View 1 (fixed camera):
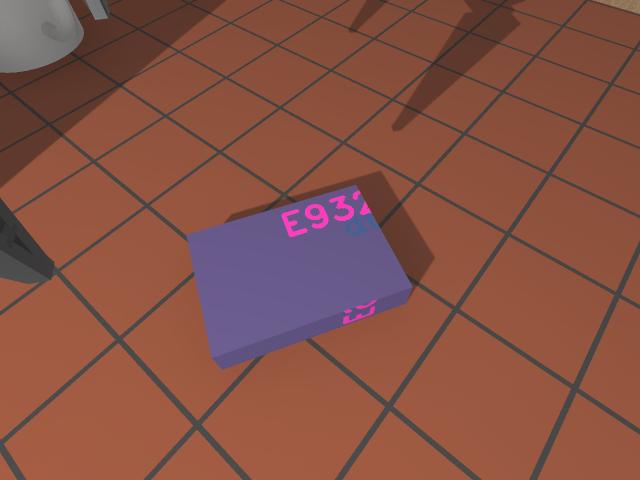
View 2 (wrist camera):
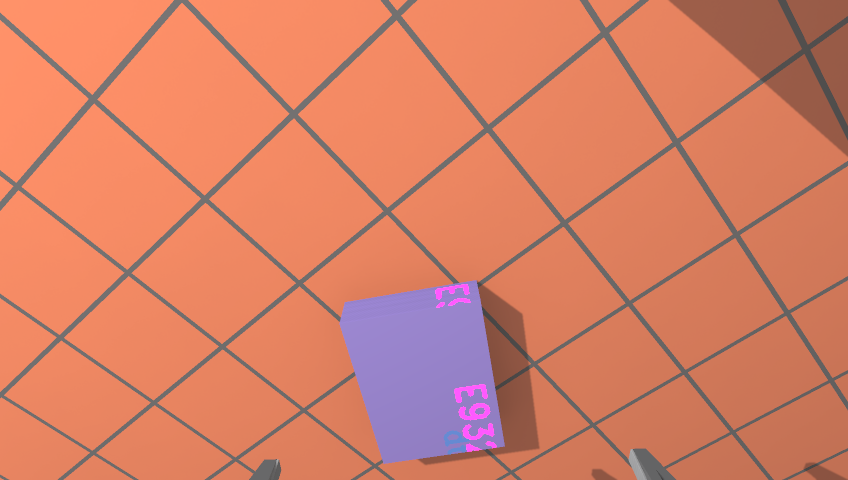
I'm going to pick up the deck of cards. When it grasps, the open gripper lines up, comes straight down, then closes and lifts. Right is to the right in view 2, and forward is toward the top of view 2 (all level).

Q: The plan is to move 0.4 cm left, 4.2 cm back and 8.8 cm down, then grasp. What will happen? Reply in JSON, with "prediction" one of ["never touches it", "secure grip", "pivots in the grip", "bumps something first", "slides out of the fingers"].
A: {"prediction": "secure grip"}
